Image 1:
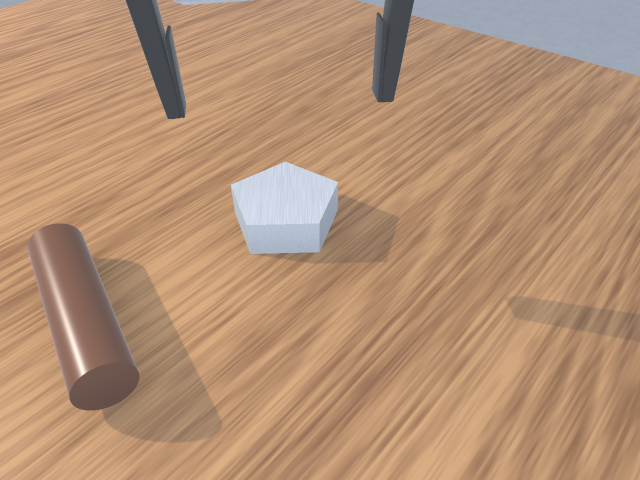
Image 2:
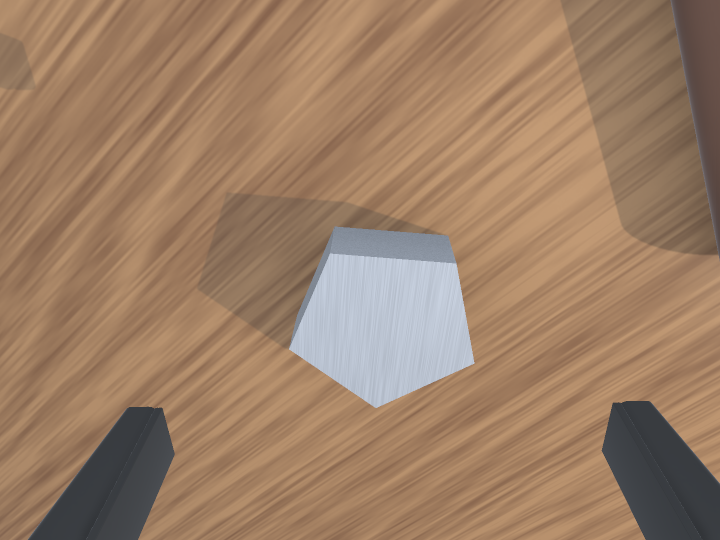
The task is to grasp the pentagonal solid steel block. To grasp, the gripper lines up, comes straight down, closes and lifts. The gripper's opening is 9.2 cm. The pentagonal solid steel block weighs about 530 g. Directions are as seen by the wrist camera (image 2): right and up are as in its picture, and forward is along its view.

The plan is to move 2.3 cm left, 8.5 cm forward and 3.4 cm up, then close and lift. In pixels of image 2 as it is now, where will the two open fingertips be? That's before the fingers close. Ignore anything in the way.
(189, 270) and (437, 265)

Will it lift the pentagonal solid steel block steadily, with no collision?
No

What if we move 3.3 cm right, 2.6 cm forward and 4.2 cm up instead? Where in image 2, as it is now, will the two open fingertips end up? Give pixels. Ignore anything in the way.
(328, 241) and (686, 233)
